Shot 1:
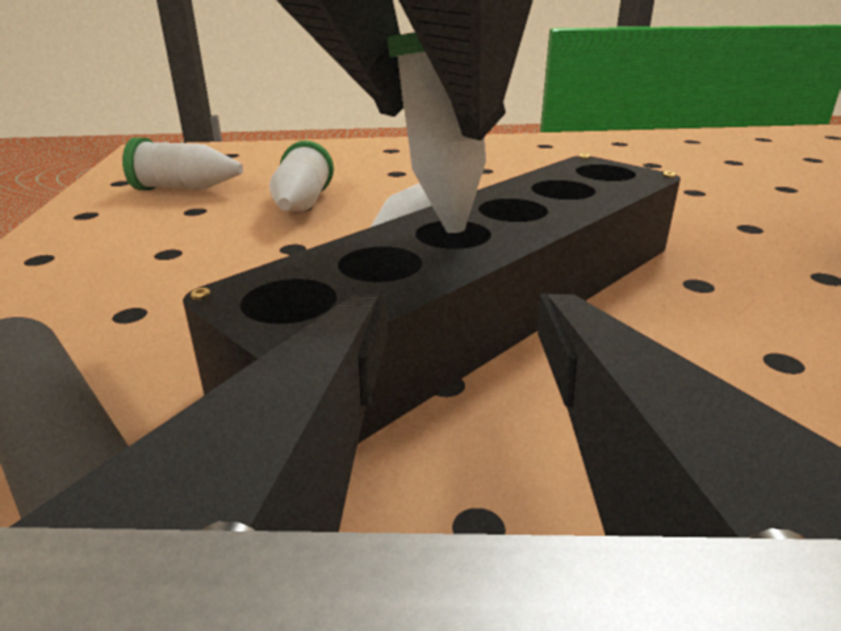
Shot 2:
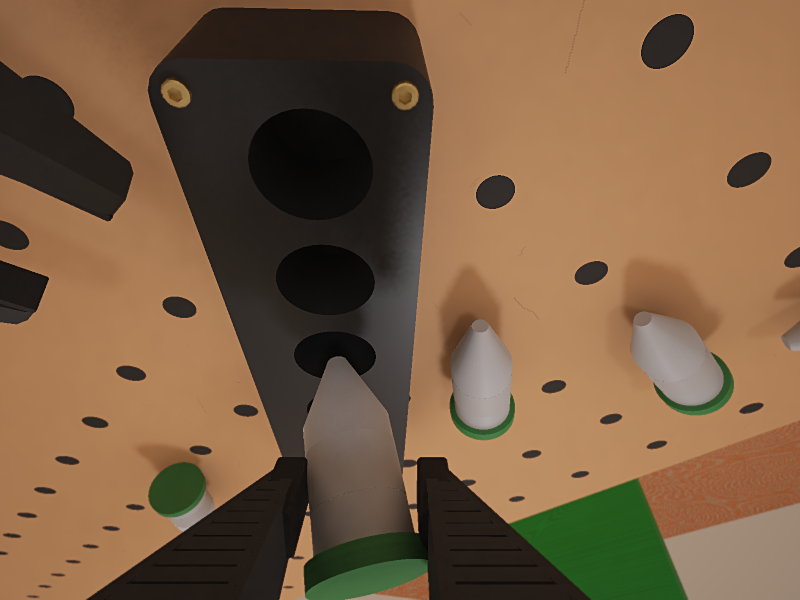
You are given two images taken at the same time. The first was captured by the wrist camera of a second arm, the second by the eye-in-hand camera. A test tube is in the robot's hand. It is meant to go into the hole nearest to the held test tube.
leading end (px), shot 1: [455, 230]
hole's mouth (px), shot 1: [453, 233]
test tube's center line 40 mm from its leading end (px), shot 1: [442, 103]
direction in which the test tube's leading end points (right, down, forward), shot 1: [0.12, 0.92, 0.38]
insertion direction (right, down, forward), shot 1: [0.00, 0.87, 0.50]
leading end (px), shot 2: [337, 362]
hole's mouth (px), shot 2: [335, 357]
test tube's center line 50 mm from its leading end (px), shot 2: [363, 532]
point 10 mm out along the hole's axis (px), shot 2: [333, 384]
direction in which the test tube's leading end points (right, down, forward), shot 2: [-0.22, -0.72, 0.66]
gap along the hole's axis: 0.7 mm
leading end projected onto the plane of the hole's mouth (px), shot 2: [337, 360]
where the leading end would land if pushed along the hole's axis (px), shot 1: [455, 232]
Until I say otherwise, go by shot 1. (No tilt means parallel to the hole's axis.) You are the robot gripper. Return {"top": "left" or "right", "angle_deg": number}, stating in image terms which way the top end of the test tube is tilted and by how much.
{"top": "left", "angle_deg": 7}
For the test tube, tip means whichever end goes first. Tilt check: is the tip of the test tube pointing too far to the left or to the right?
right
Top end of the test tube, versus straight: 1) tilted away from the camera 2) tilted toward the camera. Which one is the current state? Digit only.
1
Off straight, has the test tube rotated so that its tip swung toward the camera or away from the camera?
Toward the camera
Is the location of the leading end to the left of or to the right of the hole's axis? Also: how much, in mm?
right, 0.8 mm
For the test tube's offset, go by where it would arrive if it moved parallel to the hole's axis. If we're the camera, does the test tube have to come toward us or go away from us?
toward us
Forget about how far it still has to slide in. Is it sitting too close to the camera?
No
